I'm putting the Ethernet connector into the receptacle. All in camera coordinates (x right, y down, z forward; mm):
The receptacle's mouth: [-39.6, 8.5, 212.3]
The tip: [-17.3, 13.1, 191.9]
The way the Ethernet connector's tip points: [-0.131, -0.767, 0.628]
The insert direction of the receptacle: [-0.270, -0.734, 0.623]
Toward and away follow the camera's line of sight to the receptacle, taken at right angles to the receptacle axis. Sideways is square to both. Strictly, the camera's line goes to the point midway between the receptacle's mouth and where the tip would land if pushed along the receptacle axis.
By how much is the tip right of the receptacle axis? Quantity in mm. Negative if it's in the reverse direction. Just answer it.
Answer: 17.3
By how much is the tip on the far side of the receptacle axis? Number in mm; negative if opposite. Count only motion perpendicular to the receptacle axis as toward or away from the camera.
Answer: -11.9
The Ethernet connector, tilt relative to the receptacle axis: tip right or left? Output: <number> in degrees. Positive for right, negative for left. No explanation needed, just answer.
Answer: 8
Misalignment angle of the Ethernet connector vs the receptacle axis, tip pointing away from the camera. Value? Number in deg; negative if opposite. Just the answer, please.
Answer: -1
